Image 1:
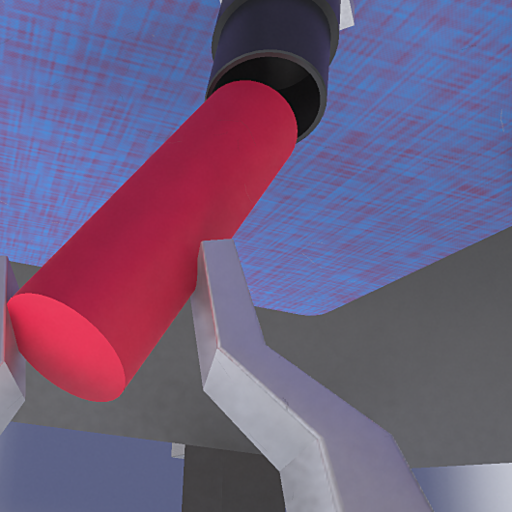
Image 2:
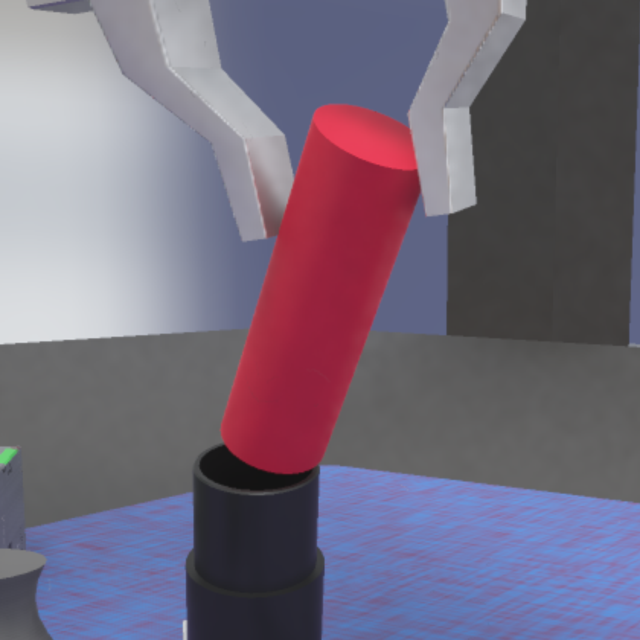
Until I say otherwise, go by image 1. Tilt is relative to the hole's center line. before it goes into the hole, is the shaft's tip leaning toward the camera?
no
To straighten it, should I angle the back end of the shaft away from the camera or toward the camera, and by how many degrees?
Away from the camera, 9 degrees
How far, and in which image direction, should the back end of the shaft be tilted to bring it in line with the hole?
17° to the right
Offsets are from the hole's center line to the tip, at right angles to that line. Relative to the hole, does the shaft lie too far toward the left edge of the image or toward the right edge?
It lies too far toward the left edge.
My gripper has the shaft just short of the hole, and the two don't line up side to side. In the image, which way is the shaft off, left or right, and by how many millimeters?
Left, 3.0 mm
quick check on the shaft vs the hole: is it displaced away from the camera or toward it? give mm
away from the camera, 2.8 mm
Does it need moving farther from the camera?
No.
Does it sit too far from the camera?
Yes.
